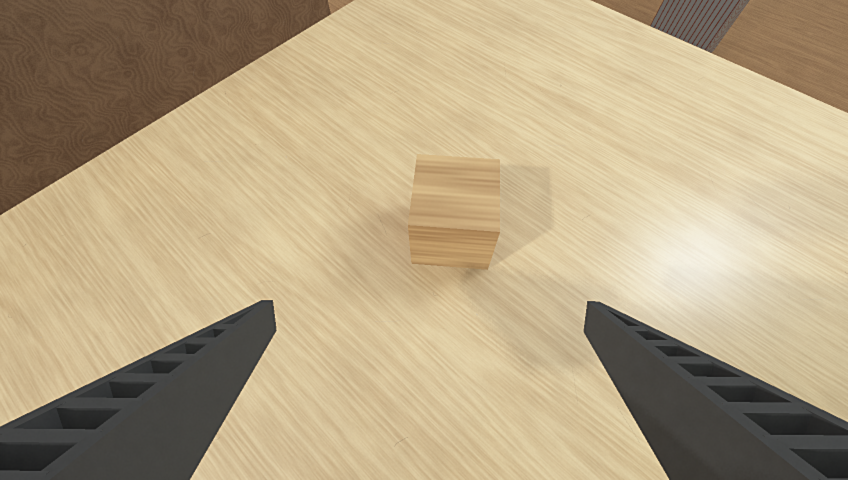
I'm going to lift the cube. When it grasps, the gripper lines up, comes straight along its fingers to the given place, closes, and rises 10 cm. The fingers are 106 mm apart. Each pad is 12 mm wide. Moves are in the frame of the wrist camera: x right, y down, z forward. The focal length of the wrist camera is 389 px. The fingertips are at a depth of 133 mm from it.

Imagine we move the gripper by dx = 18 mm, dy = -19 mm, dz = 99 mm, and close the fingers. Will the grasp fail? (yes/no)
no

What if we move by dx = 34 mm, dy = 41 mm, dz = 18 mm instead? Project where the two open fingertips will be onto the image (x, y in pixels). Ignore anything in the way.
[380, 411] and [654, 413]

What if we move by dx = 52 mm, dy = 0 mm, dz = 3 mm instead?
[425, 313] and [731, 315]

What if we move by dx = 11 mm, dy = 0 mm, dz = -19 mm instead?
[286, 328] and [649, 329]

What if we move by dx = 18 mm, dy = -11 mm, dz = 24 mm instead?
[340, 277] and [604, 277]
